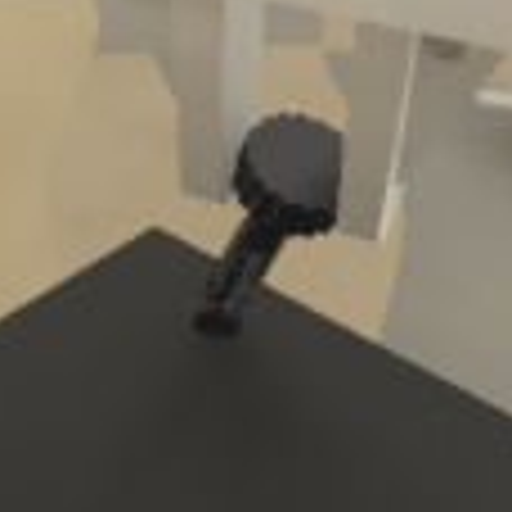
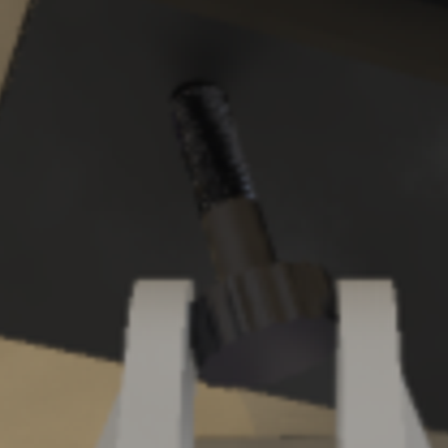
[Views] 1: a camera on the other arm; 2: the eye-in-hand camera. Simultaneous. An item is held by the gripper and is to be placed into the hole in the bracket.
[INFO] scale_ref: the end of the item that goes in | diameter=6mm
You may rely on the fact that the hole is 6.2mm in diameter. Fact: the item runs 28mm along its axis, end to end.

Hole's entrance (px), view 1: [217, 323]
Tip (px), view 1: [223, 299]
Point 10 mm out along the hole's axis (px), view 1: [226, 258]
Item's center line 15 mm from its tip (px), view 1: [264, 229]
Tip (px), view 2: [196, 101]
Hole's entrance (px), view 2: [199, 101]
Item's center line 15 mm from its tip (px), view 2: [234, 226]
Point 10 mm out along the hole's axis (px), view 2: [193, 171]
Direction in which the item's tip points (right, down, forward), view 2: [-0.29, -0.77, 0.57]
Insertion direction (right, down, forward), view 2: [0.00, -0.65, 0.76]
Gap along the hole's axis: 2.3 mm
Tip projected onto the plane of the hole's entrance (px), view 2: [198, 86]
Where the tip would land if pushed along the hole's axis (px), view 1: [221, 314]
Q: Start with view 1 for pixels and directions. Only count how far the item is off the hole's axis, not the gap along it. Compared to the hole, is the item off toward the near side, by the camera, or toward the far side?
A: Toward the far side, 2.2 mm.
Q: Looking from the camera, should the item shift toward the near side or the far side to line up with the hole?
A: Near side
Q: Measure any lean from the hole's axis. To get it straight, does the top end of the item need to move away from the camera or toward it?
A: Away
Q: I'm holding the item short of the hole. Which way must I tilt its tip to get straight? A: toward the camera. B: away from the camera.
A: A
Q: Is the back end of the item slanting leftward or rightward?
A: It slants rightward.
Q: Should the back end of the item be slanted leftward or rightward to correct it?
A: It should be slanted leftward.
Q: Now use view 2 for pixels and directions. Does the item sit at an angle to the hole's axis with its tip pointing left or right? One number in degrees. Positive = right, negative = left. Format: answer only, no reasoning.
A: -18
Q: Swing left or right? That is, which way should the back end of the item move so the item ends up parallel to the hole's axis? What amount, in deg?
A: 18 degrees left
